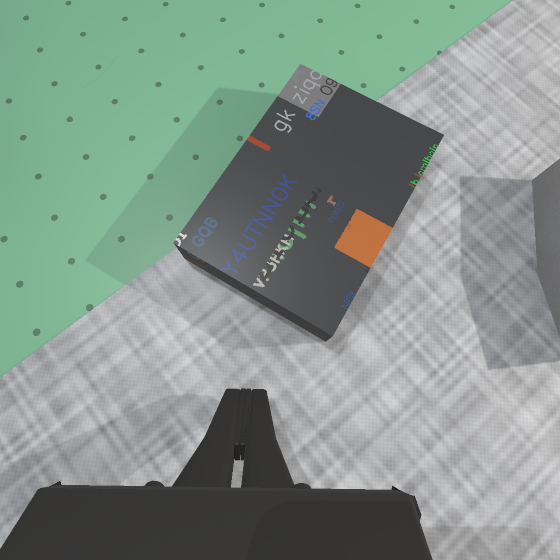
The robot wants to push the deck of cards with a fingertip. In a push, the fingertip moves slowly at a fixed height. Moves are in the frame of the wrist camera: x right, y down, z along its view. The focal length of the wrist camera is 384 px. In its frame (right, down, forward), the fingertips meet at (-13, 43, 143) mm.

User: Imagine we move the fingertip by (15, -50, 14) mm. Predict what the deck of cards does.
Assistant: It slides along with almost no turn.
